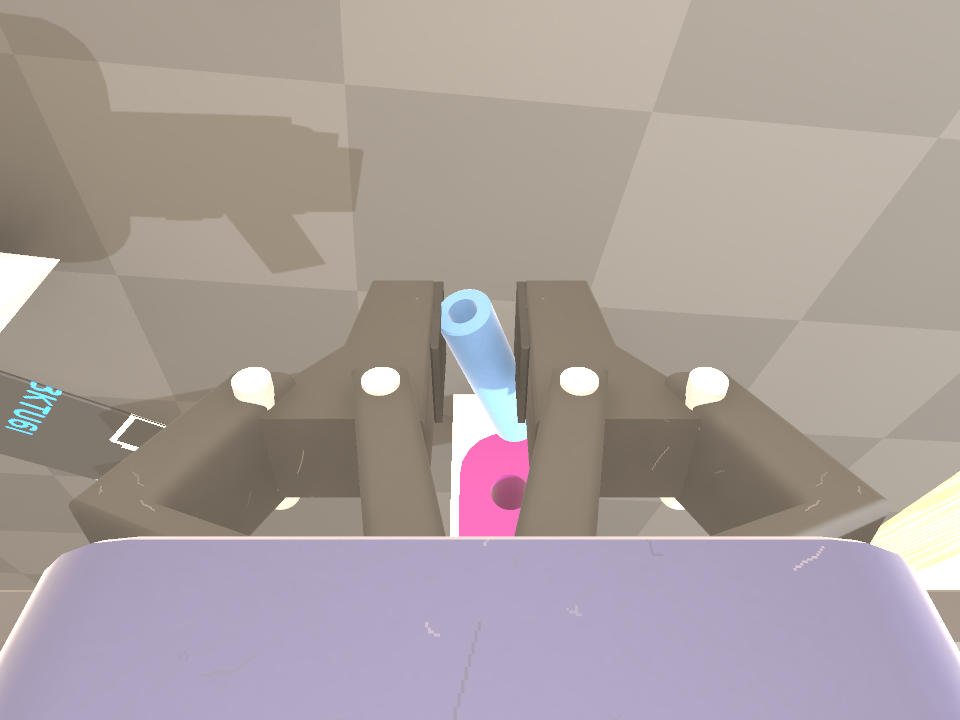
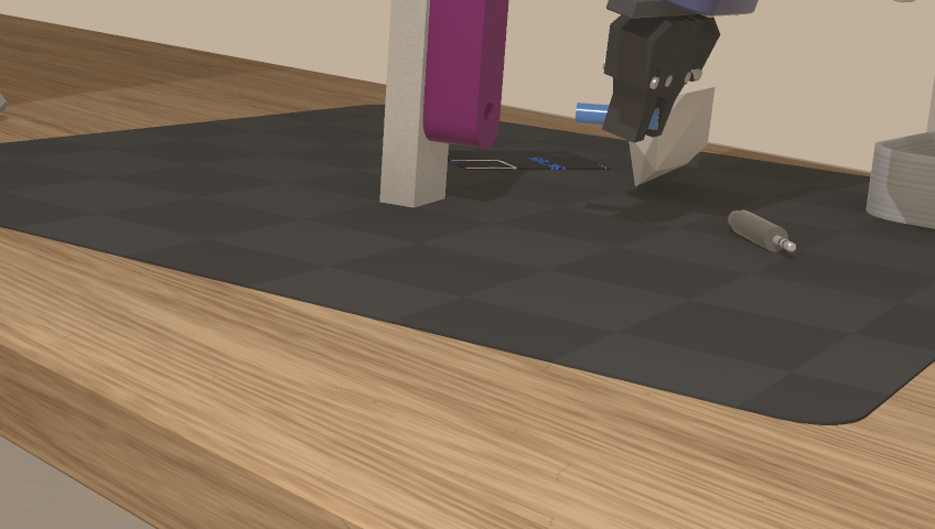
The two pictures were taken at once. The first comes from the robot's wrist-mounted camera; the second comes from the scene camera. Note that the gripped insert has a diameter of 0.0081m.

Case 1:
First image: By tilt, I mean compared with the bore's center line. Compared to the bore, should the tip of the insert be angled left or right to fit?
Left.
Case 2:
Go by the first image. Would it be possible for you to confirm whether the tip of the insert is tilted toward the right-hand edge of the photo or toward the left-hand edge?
It is tilted toward the right-hand edge.
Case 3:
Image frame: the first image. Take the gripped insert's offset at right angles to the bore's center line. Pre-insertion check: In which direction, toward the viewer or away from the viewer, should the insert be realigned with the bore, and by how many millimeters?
Away from the viewer, 4.2 mm
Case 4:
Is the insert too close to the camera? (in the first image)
Yes.
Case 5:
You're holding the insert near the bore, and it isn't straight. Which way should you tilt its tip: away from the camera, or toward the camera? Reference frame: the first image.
toward
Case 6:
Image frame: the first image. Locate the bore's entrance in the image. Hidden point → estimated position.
[509, 492]
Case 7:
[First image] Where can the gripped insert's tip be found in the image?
[516, 420]
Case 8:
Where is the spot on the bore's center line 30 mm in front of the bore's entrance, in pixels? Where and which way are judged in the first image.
[515, 423]
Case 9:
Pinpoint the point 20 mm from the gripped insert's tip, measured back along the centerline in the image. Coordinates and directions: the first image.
[485, 357]
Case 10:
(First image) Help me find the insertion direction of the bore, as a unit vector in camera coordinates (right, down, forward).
[0.00, 0.58, 0.82]
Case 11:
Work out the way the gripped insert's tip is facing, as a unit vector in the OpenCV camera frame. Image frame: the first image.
[0.28, 0.55, 0.79]
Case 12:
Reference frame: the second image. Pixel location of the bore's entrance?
[488, 112]
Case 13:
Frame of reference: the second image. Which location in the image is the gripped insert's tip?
[576, 112]
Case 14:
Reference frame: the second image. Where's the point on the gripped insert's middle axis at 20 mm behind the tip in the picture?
[627, 116]
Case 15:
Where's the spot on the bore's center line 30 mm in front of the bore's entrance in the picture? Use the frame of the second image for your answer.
[557, 121]
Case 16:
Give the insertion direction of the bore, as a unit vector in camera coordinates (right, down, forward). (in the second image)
[-0.89, -0.16, 0.42]
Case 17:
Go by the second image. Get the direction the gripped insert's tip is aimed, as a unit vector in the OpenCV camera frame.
[-0.98, -0.10, 0.17]
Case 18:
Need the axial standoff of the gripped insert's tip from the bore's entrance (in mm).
38.0
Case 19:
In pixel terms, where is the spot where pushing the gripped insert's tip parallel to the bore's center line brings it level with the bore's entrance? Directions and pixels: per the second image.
[489, 101]
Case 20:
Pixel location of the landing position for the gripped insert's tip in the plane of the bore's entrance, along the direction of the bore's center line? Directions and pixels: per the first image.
[509, 509]
